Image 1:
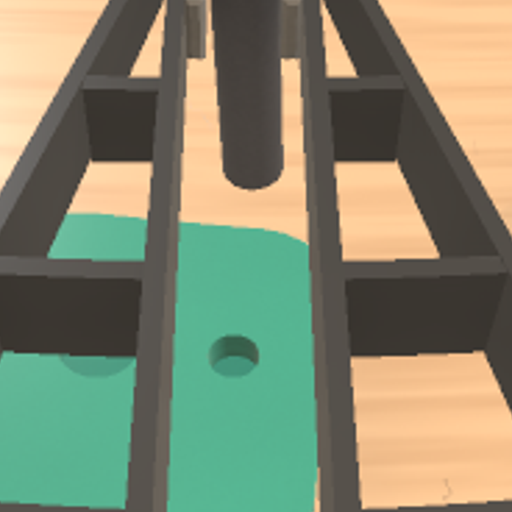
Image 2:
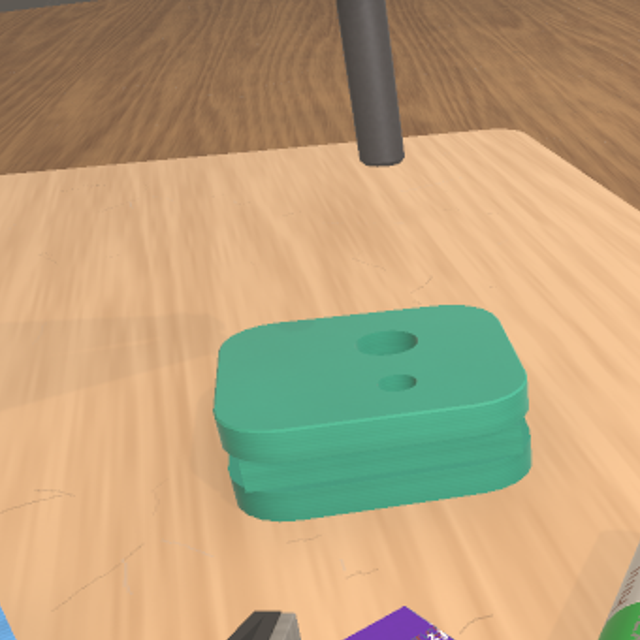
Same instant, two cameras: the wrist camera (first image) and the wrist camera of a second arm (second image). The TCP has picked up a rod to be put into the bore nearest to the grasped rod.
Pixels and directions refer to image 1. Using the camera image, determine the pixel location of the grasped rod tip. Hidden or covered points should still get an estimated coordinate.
x=253, y=170
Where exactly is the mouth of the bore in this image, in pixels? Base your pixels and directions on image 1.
x=233, y=355
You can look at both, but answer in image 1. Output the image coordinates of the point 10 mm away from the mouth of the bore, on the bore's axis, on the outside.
x=232, y=320
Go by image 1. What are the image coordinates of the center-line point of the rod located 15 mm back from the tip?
x=249, y=86
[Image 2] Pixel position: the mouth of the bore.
x=396, y=382
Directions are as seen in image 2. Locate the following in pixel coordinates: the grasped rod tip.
x=382, y=162
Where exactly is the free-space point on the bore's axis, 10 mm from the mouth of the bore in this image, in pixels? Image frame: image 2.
x=390, y=333
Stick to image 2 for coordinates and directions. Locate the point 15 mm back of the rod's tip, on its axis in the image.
x=369, y=63
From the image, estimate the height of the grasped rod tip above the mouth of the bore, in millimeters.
41.1
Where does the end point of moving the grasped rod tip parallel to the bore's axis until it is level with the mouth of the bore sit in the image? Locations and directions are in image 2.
x=412, y=387
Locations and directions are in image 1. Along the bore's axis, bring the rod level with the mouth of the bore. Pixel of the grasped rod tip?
x=255, y=343
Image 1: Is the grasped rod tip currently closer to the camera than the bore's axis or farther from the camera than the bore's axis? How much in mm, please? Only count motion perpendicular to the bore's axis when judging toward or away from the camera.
2.1 mm farther
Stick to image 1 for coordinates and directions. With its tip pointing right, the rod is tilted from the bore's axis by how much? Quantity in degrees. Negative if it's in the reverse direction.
1
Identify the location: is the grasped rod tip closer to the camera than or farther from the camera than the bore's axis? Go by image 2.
closer
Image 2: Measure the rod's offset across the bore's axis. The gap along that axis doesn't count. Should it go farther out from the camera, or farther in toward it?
Farther out from the camera, 2.9 mm.
